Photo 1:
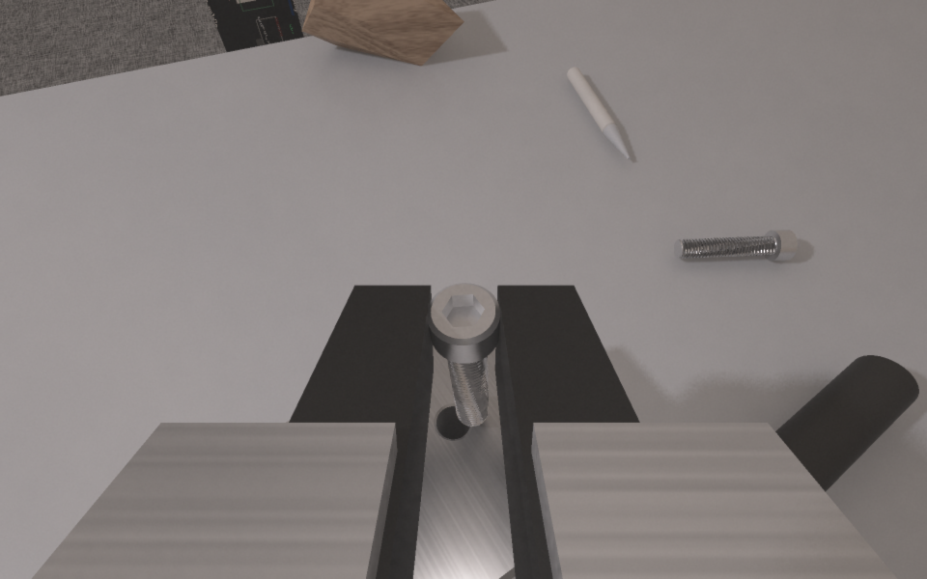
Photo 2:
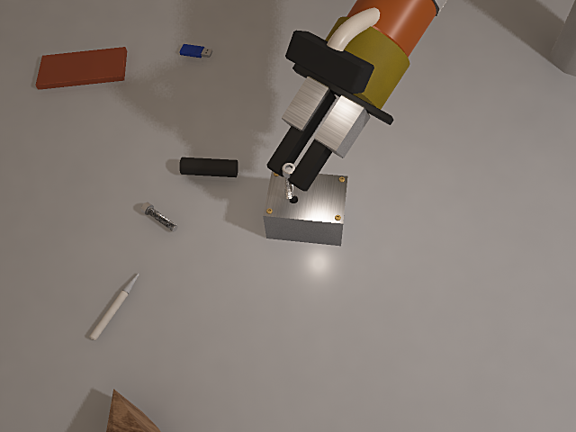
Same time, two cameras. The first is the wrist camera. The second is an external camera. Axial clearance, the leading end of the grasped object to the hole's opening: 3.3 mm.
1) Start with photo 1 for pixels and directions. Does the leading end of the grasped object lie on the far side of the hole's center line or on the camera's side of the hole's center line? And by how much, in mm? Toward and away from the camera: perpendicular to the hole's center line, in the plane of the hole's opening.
Far side, 1 mm
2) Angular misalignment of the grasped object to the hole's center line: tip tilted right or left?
Right
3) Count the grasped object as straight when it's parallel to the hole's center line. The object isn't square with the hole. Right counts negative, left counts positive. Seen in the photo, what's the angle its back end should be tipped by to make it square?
-3°
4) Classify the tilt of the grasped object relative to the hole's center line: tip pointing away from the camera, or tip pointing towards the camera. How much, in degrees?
Away, 1°
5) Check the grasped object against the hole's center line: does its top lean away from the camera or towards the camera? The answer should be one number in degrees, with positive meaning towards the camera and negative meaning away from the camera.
1
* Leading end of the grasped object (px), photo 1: (472, 411)
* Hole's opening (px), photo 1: (453, 421)
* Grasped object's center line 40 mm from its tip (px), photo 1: (464, 327)
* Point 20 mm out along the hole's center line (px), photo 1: (451, 387)
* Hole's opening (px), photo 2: (293, 199)
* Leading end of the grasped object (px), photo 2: (288, 195)
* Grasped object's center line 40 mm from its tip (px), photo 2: (288, 171)
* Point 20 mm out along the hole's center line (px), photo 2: (292, 187)
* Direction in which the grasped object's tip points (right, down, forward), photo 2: [0.00, 0.52, 0.86]
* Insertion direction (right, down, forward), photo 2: [0.04, 0.53, 0.84]
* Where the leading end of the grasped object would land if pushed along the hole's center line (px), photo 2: (289, 197)
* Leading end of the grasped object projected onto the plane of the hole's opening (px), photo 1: (472, 416)
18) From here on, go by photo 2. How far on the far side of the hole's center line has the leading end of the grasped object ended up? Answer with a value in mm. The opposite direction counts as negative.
2
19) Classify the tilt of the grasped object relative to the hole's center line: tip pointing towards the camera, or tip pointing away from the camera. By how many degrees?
Away, 1°
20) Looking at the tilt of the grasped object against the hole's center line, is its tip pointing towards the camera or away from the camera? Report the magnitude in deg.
Away, 1°
